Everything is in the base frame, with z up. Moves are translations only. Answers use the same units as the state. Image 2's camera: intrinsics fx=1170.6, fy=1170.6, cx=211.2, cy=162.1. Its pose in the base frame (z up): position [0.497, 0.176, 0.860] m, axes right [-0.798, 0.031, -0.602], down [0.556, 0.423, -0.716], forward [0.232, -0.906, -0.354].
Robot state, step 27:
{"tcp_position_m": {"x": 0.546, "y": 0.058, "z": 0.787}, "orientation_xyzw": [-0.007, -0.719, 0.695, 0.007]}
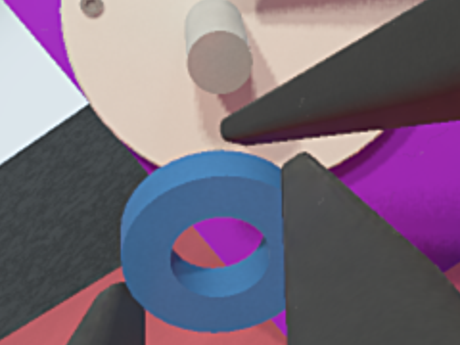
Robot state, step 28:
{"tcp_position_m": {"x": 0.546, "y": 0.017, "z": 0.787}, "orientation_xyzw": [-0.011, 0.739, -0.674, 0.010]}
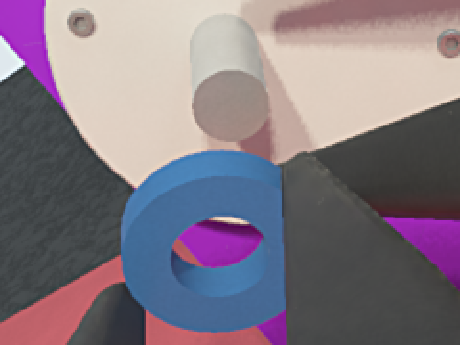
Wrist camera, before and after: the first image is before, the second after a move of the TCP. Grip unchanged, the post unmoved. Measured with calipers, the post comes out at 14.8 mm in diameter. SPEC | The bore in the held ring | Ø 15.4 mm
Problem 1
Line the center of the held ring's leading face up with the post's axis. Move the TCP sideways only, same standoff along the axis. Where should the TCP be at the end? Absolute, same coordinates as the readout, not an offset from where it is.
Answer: {"x": 0.540, "y": 0.017, "z": 0.787}
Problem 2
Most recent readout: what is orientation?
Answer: [-0.011, 0.739, -0.674, 0.010]
